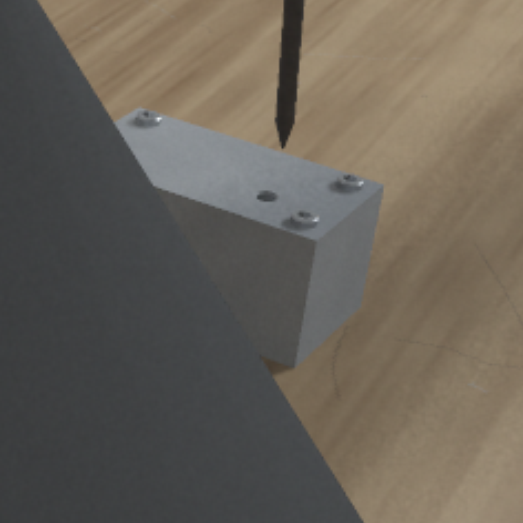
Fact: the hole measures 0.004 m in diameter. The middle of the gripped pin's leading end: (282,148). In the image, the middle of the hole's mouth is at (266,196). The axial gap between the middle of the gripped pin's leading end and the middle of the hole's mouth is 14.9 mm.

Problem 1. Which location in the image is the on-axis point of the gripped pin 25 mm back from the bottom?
(292,24)

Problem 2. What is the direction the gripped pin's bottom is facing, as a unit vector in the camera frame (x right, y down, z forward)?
[0.01, 0.78, 0.63]

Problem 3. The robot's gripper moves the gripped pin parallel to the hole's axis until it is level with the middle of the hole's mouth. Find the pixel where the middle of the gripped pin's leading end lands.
(272,218)

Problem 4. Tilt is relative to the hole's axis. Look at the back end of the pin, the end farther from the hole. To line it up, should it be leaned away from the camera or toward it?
Away

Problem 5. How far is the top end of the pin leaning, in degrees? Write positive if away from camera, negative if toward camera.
-4.0°

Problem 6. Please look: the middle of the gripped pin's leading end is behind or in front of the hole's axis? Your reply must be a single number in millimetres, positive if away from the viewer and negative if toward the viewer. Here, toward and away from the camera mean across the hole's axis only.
-9.6

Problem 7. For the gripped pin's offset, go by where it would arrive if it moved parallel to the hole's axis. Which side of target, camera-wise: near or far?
Near.

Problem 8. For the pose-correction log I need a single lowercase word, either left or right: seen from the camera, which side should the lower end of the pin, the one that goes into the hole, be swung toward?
left

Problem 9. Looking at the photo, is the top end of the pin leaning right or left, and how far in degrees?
Left, 3.9°
